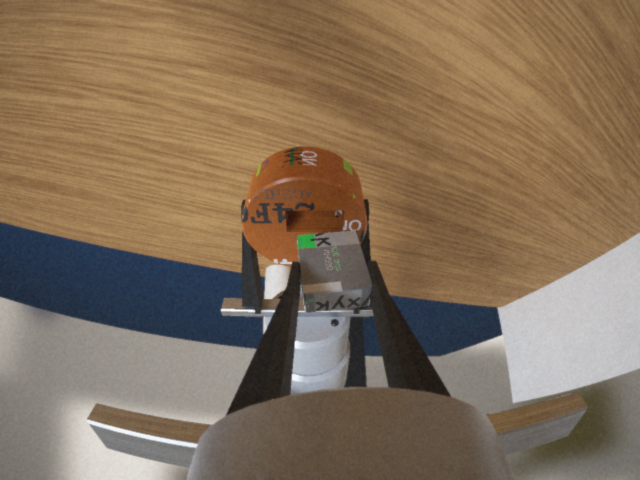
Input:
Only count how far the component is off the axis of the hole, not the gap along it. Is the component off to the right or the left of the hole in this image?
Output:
The right

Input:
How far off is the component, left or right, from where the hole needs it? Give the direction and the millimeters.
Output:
4.7 mm right

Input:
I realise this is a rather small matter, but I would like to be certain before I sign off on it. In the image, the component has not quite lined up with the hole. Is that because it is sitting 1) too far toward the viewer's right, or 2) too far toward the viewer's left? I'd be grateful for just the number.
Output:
1

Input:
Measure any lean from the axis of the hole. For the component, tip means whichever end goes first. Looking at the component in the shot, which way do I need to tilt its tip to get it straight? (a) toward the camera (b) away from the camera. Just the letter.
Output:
a

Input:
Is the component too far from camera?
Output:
Yes

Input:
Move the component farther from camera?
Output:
No

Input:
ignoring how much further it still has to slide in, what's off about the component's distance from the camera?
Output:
it's too far

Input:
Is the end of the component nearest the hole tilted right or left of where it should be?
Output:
left

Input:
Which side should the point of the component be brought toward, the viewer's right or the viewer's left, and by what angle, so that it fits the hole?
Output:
The viewer's right, 7°
